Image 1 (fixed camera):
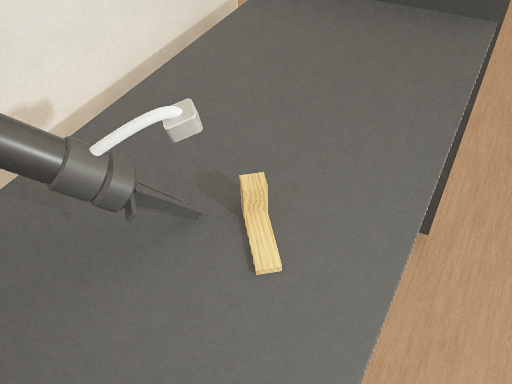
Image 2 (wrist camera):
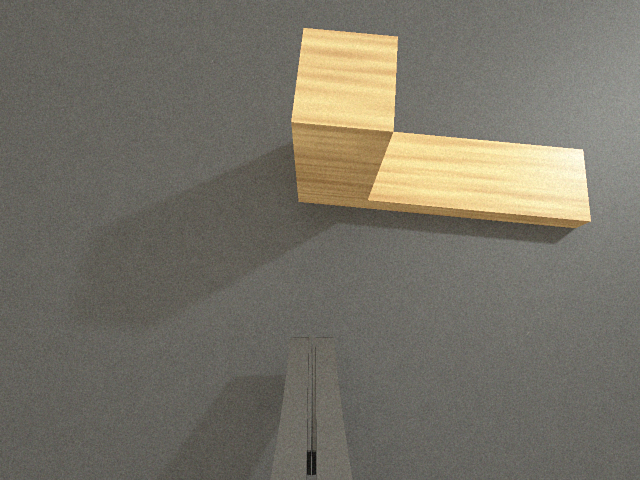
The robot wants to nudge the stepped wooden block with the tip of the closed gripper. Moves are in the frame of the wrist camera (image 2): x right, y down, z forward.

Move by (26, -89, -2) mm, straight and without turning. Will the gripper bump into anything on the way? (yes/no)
yes

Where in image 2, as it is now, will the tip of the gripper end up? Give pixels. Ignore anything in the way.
(384, 96)

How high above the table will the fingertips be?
39 mm

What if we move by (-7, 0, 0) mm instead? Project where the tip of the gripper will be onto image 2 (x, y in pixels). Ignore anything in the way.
(292, 347)

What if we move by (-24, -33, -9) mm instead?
(239, 256)

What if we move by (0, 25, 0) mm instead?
(312, 416)

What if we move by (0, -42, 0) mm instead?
(312, 230)
